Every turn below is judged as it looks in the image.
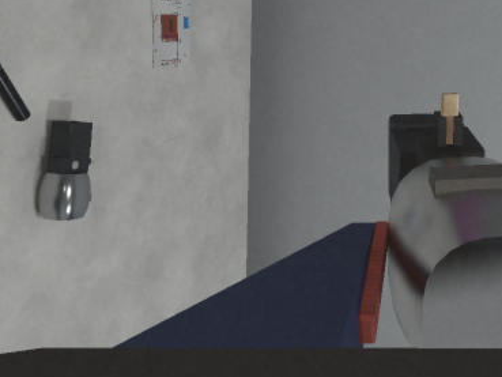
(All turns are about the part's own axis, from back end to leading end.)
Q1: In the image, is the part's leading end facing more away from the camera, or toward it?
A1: Away
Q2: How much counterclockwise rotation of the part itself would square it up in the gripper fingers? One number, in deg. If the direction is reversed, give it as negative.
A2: +1
